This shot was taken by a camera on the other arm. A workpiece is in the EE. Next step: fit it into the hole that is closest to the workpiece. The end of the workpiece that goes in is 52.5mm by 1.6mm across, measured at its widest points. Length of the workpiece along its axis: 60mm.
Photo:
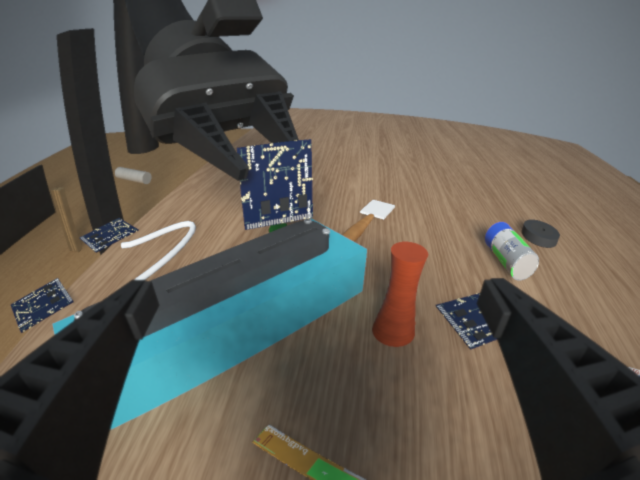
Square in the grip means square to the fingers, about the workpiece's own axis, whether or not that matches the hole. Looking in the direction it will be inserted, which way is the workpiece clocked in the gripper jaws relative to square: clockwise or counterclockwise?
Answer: Clockwise

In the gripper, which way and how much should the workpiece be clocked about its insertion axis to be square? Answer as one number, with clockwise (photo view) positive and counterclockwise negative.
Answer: -19.1°

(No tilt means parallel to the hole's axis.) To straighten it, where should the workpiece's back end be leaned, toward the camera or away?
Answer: It should be leaned toward the camera.

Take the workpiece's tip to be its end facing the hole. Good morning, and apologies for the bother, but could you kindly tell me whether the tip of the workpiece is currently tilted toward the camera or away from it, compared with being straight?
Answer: Toward

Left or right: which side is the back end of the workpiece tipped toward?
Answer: Left

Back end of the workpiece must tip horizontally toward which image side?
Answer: Right

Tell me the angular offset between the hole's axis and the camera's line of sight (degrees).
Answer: 59.0

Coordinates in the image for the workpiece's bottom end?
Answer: x=279, y=223

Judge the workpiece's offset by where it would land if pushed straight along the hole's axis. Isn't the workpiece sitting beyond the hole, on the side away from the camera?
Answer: Yes

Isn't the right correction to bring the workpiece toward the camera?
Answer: Yes

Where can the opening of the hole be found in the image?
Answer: x=289, y=239

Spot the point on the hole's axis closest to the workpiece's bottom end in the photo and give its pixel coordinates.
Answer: x=288, y=227

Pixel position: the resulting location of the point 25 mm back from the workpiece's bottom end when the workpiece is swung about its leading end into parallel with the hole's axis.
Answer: x=278, y=192

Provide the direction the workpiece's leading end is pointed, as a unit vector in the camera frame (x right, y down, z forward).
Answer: [0.01, 0.88, 0.47]

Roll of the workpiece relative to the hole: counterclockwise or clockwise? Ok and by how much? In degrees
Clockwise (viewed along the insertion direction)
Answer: 19.2° clockwise

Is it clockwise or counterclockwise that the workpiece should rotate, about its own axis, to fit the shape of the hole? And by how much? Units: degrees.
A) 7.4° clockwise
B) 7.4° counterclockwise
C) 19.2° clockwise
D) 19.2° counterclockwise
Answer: D
